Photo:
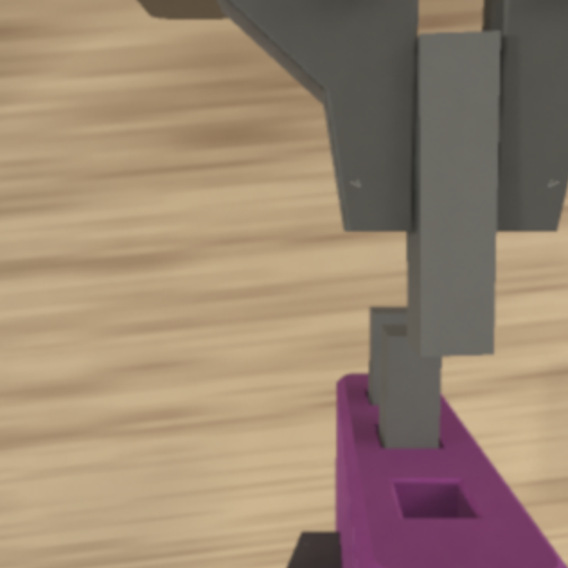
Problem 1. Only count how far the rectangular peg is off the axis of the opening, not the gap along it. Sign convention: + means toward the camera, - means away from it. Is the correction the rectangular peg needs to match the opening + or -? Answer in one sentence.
The correction is -.
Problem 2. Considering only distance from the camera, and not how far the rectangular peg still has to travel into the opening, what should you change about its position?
Move it farther from the camera
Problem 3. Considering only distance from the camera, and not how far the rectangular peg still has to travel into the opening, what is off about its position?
It is too close to the camera
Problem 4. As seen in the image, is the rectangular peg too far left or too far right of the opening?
Too far right
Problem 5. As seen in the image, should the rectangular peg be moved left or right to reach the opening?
Left
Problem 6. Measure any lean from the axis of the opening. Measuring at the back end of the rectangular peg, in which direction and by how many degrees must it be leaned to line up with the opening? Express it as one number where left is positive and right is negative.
-2°
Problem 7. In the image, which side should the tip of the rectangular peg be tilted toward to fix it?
Left
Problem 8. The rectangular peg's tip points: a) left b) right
b
